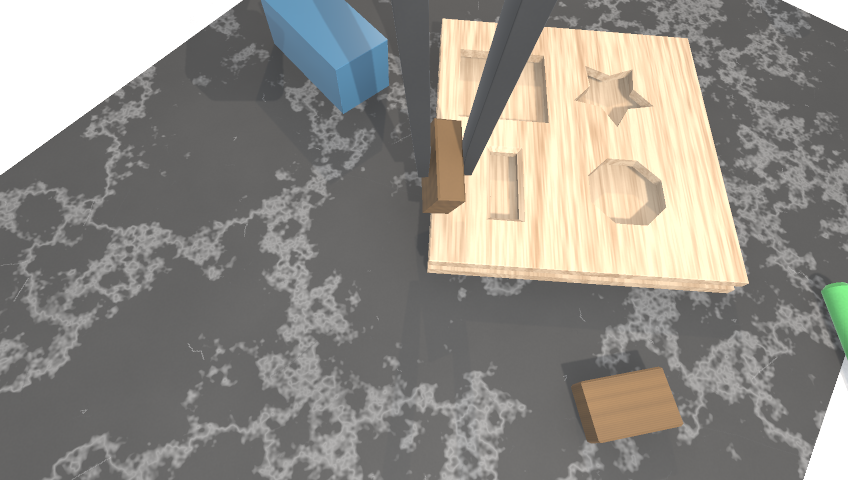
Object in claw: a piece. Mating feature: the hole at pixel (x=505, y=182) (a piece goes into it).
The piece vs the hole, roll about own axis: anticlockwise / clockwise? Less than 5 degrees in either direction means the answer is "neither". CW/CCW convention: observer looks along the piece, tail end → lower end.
Anticlockwise

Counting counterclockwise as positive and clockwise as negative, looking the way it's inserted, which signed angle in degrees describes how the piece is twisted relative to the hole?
8°

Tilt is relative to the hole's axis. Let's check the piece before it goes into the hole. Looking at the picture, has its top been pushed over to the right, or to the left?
Right

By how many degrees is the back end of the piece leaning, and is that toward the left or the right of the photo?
17°, toward the right.

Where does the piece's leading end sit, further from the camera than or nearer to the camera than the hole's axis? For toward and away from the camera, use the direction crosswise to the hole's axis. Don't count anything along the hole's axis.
Nearer

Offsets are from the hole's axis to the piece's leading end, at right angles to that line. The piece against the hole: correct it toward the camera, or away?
away

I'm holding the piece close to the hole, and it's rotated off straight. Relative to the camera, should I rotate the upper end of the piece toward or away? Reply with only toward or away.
away

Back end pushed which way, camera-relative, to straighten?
Away from the camera.

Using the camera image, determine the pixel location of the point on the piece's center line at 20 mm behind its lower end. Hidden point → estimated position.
(449, 159)

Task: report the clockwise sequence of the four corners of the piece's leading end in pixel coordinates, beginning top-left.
(421, 140), (442, 142), (445, 212), (423, 211)

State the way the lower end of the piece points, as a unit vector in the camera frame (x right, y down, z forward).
[-0.29, 0.18, 0.94]

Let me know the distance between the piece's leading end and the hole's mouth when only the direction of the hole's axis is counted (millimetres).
5 mm

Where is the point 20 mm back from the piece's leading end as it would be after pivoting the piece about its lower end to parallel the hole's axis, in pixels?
(436, 148)

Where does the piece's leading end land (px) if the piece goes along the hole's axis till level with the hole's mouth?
(432, 182)

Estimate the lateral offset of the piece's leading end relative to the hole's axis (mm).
31 mm
